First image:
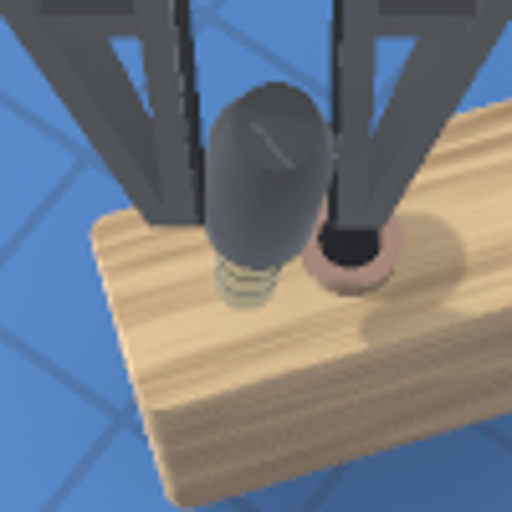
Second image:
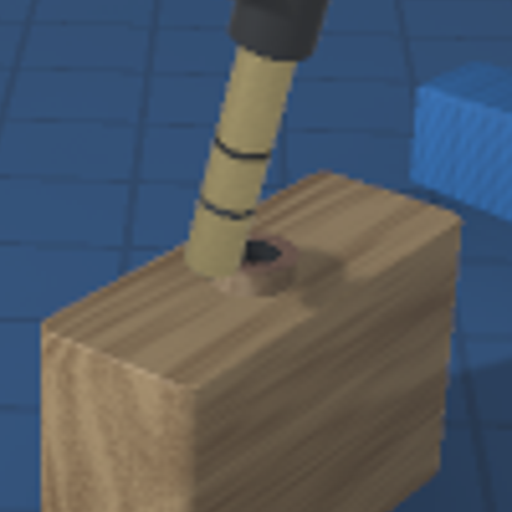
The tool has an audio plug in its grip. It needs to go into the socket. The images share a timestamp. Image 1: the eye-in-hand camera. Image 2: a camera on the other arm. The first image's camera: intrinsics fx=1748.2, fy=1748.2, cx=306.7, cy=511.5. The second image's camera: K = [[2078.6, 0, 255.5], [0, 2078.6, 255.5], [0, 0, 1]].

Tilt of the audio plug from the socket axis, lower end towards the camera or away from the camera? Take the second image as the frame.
away
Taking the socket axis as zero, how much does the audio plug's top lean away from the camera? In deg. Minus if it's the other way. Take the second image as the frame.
-8
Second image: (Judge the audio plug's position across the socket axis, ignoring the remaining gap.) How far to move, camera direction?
11.5 mm away from the camera.
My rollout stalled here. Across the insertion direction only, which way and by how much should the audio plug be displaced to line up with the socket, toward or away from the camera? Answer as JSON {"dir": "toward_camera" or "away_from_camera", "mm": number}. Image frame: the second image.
{"dir": "away_from_camera", "mm": 11.5}
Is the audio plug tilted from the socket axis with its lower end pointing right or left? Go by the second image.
left
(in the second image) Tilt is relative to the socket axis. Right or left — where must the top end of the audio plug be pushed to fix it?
It must be pushed to the left.
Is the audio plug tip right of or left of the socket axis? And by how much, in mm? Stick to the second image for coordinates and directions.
left, 4.9 mm
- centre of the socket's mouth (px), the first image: (350, 239)
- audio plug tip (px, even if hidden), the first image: (245, 281)
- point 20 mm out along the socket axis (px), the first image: (355, 148)
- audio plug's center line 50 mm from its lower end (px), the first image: (271, 152)
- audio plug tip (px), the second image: (209, 267)
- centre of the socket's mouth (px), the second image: (252, 252)
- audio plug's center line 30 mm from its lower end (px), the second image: (271, 38)
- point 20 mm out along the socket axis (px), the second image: (259, 95)
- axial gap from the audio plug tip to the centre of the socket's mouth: 3.6 mm
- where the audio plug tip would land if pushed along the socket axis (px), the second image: (208, 295)
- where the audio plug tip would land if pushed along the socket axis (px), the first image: (246, 295)
